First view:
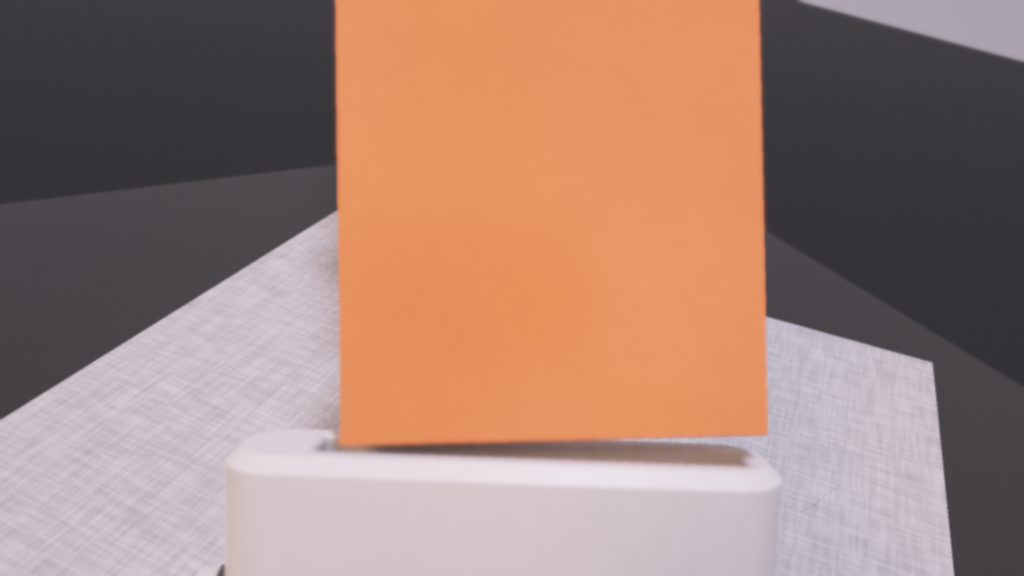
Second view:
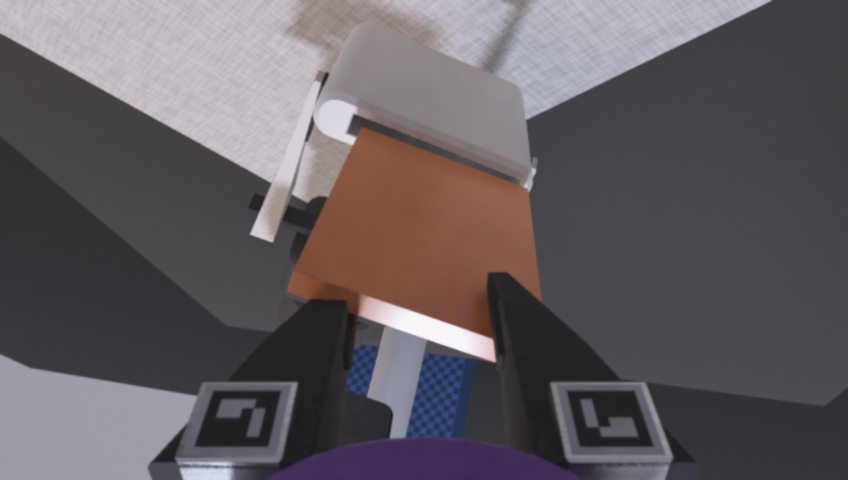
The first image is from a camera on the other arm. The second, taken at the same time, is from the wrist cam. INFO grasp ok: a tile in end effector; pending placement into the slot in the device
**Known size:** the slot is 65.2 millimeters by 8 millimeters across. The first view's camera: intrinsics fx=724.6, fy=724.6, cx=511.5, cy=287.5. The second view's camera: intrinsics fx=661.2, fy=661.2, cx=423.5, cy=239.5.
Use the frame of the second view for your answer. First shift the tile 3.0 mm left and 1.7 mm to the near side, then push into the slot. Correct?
No. Swing the tile's back end 6° to the far side, pivoting on its leading end. Twist it 3° clockwise, as seen from its back end. Then make that move, and slide it straight in.

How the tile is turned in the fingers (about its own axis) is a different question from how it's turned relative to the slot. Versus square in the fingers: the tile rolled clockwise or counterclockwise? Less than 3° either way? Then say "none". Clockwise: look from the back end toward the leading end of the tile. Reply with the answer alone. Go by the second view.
Clockwise
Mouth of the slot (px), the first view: (531, 450)
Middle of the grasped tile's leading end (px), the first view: (554, 436)
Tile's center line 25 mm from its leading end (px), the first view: (552, 273)
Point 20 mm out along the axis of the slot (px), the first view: (536, 321)
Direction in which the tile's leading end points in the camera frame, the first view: [0.01, 1.00, -0.02]
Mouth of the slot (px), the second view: (435, 157)
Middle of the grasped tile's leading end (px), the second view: (442, 165)
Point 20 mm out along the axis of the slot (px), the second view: (431, 186)
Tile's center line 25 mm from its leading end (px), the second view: (438, 196)
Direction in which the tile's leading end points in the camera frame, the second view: [0.08, -0.50, 0.86]
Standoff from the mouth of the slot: 2.4 mm
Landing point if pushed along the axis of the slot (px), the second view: (443, 162)
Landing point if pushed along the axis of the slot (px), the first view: (554, 452)

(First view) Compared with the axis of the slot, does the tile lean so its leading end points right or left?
Right

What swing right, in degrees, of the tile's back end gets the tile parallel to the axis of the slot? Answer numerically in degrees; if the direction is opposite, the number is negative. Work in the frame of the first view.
3
